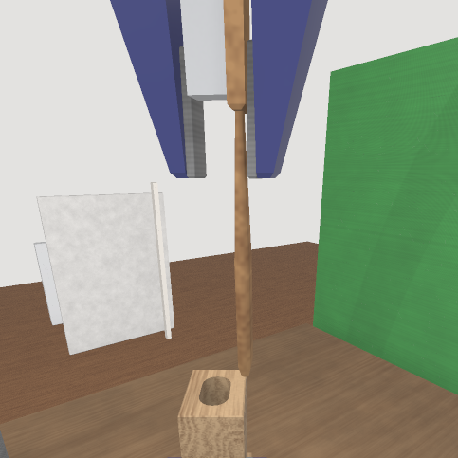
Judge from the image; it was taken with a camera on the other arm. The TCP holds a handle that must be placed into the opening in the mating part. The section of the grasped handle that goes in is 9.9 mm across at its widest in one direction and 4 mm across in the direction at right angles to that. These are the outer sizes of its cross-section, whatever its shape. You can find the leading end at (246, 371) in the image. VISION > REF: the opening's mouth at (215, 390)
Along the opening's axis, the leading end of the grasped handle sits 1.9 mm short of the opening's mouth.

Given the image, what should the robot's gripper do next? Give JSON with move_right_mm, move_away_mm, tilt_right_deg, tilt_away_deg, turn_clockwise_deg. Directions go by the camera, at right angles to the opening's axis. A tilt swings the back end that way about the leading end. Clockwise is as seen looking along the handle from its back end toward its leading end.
{"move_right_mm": -9.5, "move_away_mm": -6.5, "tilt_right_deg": 1, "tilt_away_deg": 2, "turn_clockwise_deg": -5}
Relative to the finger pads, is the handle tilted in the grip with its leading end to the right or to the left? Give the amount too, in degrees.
0°
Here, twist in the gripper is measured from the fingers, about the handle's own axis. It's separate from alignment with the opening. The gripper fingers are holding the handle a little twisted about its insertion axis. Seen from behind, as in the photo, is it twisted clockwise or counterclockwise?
Counterclockwise
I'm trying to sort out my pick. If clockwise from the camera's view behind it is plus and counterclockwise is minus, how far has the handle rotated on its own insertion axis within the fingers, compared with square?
-8°
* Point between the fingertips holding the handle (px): (225, 178)
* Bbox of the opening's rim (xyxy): [199, 376, 230, 405]
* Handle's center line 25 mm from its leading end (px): (244, 298)
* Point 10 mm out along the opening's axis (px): (213, 360)
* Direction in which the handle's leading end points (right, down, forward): [0.01, 0.92, 0.40]
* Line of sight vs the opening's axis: 55°
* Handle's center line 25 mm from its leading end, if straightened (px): (244, 297)
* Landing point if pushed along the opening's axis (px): (246, 376)
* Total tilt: 3°
